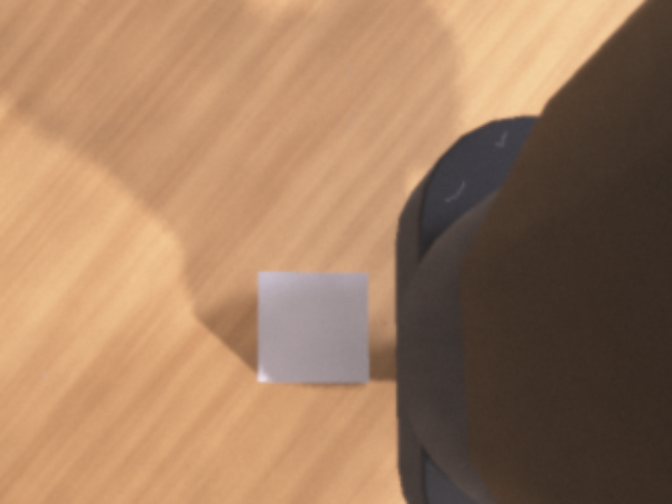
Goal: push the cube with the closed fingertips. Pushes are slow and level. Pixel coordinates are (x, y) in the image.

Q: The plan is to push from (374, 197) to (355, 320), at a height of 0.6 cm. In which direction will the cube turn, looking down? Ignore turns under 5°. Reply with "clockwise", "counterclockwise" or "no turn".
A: clockwise

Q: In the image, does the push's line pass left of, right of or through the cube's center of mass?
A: Right of it

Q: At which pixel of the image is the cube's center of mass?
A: (310, 329)

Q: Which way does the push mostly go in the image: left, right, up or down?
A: down
